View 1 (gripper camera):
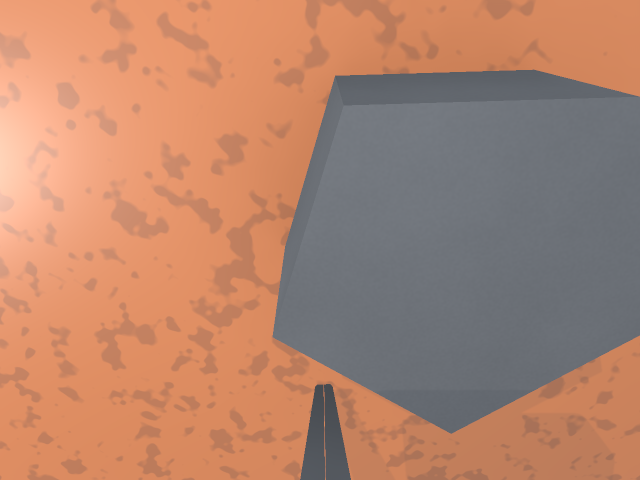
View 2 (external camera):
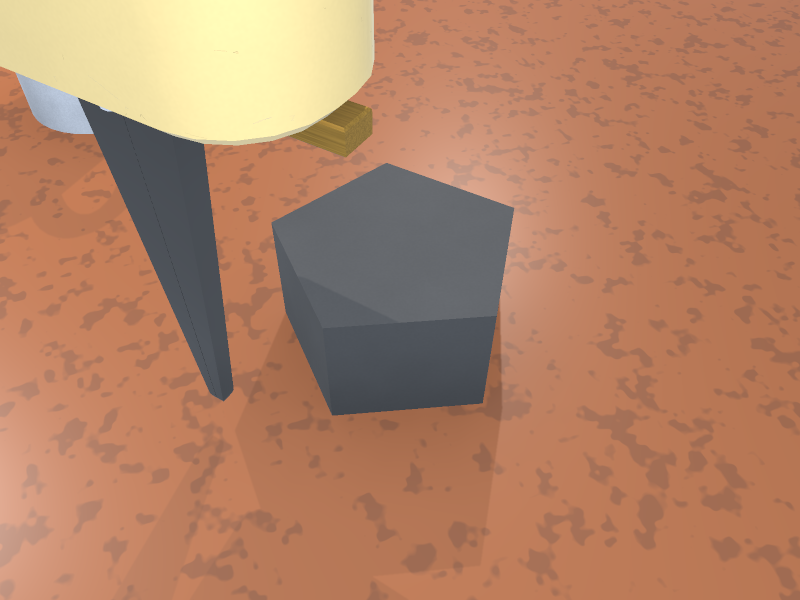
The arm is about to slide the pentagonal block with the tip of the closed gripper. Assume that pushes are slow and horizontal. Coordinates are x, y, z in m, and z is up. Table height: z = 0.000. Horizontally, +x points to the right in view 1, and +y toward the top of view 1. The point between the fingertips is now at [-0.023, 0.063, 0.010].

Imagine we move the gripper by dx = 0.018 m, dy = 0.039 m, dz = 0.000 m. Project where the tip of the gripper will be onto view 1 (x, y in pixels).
[386, 284]

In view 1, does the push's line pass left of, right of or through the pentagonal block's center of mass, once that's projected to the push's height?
Through it

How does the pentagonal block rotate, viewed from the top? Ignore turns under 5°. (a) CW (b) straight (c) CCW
b
